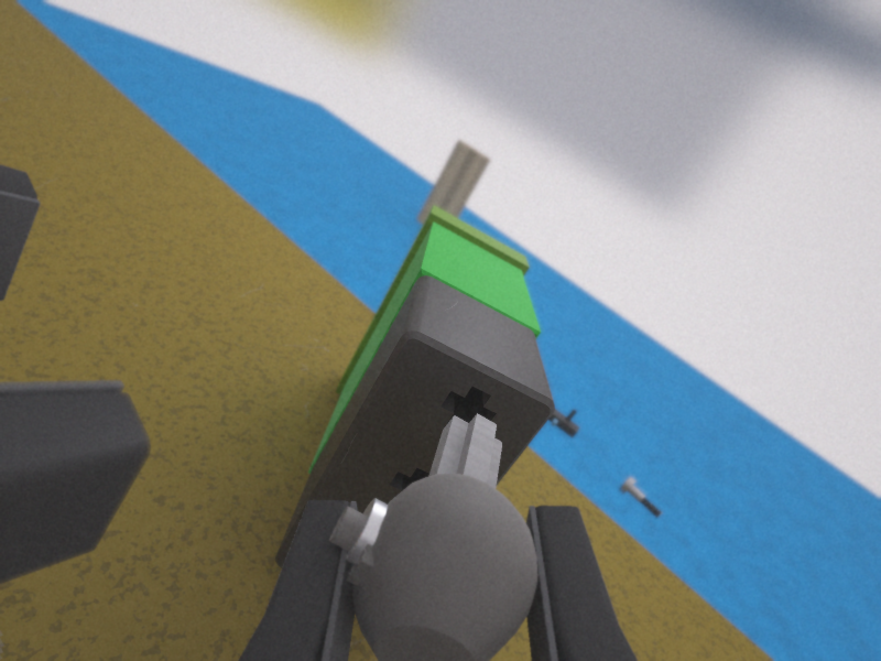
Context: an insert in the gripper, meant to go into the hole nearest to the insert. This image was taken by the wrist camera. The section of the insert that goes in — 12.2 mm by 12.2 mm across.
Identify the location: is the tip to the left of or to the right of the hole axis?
Right
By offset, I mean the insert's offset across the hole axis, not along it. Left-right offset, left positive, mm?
-1 mm
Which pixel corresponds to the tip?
(472,434)
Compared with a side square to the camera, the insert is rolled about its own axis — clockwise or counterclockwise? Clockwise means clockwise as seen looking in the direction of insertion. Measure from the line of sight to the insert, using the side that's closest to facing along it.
Clockwise
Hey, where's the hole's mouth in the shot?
(468,410)
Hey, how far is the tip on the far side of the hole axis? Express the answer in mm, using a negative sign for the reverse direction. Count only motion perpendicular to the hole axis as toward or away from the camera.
-2
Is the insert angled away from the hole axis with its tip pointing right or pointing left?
Right
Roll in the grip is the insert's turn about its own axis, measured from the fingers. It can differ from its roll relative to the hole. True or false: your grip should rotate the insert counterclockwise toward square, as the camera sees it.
True
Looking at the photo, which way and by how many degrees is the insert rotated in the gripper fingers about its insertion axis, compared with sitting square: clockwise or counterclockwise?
clockwise, 27°
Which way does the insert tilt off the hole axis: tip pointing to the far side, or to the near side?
Near side
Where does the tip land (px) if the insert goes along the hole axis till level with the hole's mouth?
(472,403)
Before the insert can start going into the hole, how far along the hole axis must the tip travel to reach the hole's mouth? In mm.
12 mm
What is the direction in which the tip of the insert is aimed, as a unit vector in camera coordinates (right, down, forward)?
[0.22, -0.51, 0.83]
